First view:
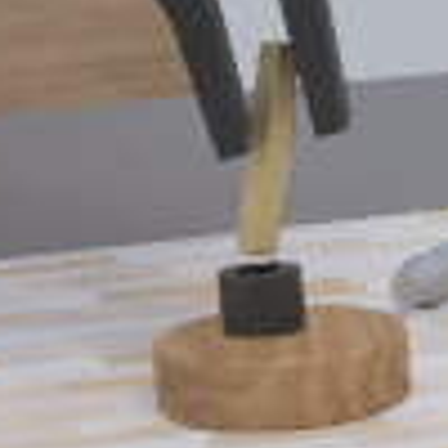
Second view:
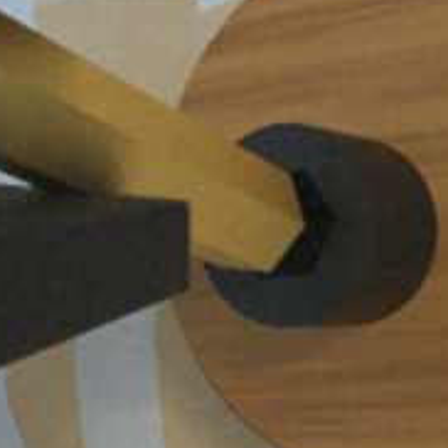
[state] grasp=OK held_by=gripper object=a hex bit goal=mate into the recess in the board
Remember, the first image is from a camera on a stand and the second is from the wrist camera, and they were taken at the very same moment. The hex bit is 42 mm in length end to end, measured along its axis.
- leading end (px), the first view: [257, 251]
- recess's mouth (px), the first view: [259, 269]
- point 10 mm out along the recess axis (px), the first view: [254, 220]
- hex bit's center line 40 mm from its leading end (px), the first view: [280, 54]
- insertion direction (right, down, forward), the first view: [0.10, 0.99, 0.08]
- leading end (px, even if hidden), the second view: [259, 222]
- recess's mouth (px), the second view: [283, 224]
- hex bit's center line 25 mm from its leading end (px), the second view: [63, 125]
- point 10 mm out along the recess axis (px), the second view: [216, 217]
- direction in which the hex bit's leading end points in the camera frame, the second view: [0.52, 0.31, 0.79]
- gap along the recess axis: 3.7 mm
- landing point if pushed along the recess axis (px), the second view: [282, 224]
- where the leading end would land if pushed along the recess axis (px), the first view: [258, 269]
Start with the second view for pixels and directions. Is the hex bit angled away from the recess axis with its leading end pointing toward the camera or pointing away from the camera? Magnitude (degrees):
toward, 2°
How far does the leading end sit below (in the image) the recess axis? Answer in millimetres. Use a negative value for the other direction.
0.1
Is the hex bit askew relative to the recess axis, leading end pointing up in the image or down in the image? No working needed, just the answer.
down
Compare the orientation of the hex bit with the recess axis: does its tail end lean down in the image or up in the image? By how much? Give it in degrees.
up, 12°
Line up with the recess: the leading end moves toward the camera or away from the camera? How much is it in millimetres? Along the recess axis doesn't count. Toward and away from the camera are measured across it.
0.0 mm
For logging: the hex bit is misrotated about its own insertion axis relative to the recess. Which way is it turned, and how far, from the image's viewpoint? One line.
clockwise 10 degrees
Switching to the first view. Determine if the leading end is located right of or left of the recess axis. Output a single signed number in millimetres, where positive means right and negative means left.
0.0
